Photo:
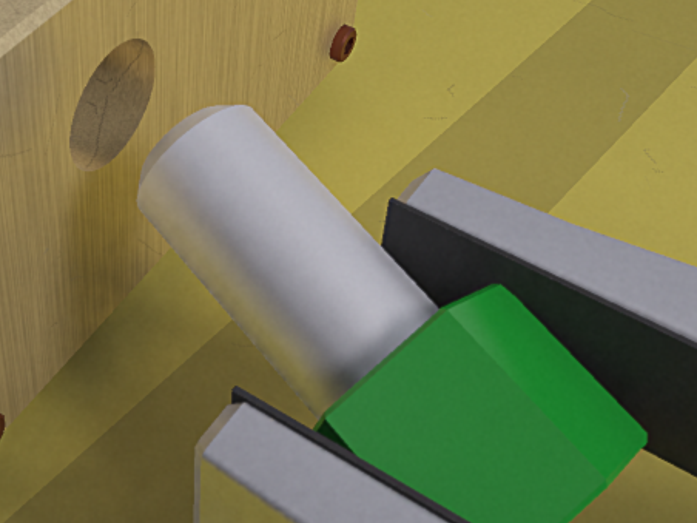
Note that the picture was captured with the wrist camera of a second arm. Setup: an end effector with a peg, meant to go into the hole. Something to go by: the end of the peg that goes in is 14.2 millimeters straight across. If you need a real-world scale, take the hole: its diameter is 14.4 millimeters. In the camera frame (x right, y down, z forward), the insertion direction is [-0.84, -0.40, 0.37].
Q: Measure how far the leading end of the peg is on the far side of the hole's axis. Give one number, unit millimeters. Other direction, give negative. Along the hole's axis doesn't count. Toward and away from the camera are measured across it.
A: -3
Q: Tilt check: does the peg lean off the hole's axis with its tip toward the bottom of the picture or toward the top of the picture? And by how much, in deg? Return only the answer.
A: 21° up
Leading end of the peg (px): [183, 145]
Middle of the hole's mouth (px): [114, 105]
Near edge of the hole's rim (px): [83, 90]
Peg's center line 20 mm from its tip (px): [323, 301]
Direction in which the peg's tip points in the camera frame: [-0.63, -0.69, 0.35]
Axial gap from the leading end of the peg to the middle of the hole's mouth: 10 mm
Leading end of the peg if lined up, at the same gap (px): [196, 145]
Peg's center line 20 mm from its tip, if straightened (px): [371, 235]
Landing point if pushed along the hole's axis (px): [99, 104]
